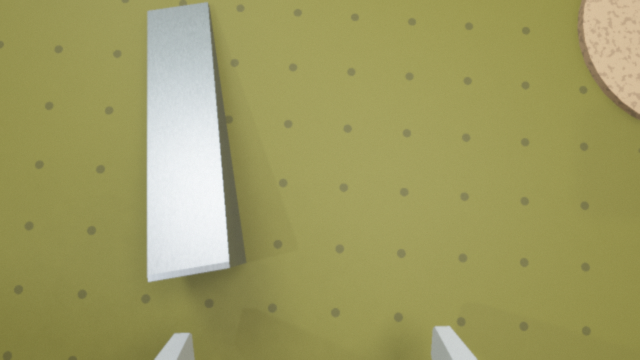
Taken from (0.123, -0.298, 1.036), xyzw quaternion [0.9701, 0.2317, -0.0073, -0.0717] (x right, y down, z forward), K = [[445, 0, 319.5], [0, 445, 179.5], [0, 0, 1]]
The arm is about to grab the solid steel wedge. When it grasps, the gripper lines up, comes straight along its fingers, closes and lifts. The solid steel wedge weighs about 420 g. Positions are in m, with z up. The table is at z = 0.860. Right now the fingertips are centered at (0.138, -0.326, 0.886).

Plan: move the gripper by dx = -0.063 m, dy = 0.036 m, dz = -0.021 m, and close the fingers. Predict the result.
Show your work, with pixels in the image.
Open fingertips: (110, 171) and (309, 168)
Their height above the table: 0.005 m
Way in: clear.
The fingers overlap it by 0.031 m from their tips.
Width at the pads: 0.027 m
Once gripped, the pads press on it head-on.
Weight: about 420 g
Center of mass: (193, 165)
The pads can hold that.
Answer: It's held firmly, and lifts cleanly.
